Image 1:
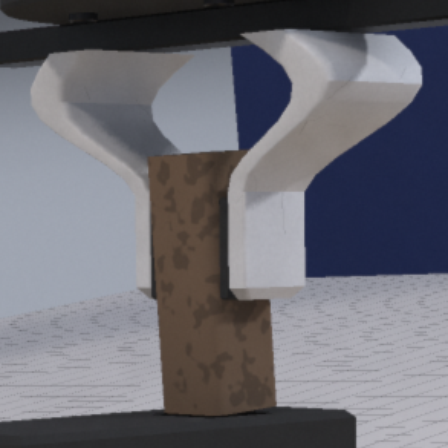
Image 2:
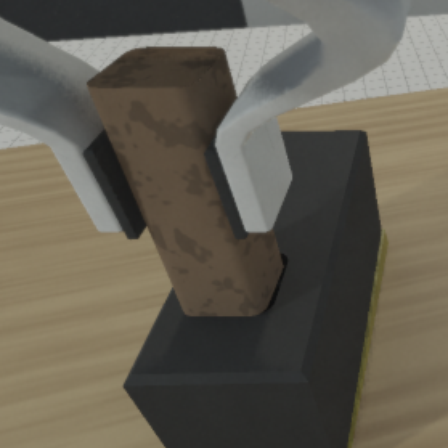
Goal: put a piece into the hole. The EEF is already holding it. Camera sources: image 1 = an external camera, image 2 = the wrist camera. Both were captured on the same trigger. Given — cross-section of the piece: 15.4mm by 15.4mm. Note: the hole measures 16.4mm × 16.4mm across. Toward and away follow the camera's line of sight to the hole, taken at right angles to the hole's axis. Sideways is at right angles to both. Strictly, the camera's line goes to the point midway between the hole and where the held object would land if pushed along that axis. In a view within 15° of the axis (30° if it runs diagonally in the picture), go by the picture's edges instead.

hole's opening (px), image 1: [212, 413]
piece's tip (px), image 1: [220, 408]
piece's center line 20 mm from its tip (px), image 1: [213, 294]
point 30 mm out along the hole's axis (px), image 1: [210, 239]
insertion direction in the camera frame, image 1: [0.02, 1.00, 0.08]
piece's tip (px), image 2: [235, 287]
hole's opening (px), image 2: [239, 282]
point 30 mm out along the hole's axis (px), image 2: [189, 154]
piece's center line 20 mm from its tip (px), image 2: [206, 201]
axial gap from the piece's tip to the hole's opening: 0.7 mm
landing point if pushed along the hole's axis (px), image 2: [236, 289]
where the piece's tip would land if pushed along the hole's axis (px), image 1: [220, 413]
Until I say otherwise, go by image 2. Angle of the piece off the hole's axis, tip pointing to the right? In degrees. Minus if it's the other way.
-2
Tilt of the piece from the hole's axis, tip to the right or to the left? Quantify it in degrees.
left, 2°
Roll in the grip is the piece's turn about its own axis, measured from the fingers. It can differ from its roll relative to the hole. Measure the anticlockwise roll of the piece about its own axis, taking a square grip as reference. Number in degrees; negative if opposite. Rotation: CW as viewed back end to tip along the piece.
0
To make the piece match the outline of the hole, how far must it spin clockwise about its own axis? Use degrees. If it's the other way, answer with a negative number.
-1
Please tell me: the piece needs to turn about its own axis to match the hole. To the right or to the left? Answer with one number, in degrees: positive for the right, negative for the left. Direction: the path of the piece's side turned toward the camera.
1
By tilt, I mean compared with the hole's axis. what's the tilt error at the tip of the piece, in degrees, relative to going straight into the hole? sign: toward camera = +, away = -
+4°
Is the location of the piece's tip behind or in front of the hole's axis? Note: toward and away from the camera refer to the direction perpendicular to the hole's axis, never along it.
in front
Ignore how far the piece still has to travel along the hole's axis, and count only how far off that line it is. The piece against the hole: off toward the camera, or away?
toward the camera
